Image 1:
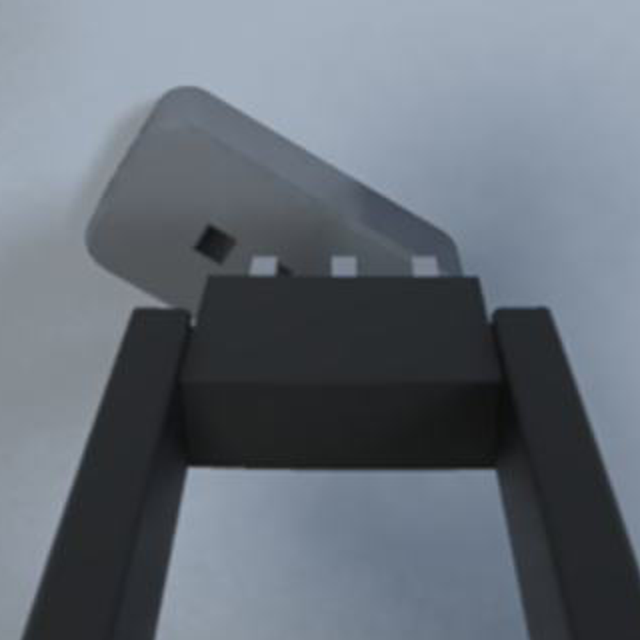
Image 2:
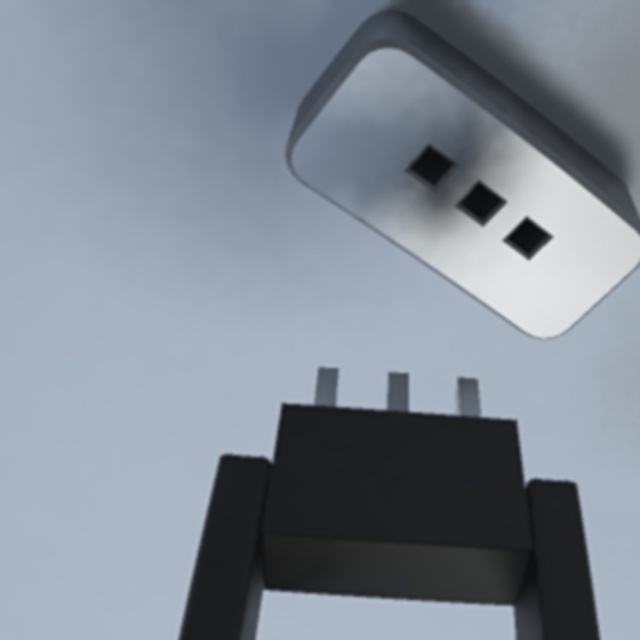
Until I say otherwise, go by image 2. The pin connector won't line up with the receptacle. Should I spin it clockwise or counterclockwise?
Spin it 33° clockwise.

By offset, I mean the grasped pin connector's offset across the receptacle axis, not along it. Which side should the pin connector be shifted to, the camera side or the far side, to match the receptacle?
The camera side, 16.9 mm.

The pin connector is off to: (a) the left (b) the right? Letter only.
a

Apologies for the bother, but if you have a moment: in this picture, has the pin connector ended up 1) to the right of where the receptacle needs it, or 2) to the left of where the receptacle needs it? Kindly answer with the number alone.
2

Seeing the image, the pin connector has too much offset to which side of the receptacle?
The left
